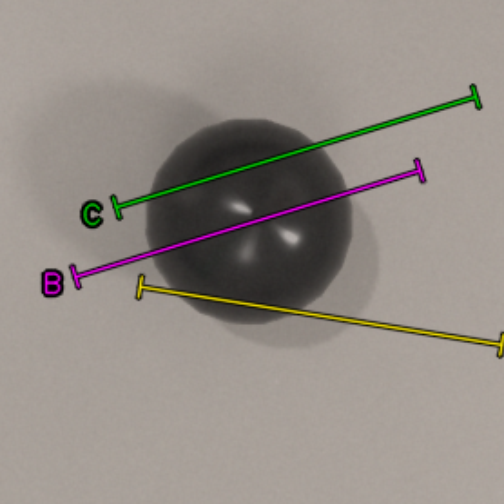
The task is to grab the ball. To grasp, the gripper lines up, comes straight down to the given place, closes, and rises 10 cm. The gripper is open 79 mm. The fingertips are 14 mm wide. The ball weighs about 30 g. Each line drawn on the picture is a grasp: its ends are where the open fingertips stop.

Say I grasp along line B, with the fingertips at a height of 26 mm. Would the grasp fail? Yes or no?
No
